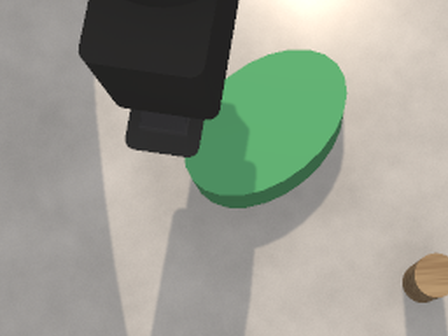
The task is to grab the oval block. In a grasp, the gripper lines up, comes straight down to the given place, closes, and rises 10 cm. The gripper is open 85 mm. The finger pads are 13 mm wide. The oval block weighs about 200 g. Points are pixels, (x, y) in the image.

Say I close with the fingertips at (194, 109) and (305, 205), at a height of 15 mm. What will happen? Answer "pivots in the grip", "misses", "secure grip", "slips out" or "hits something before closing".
secure grip
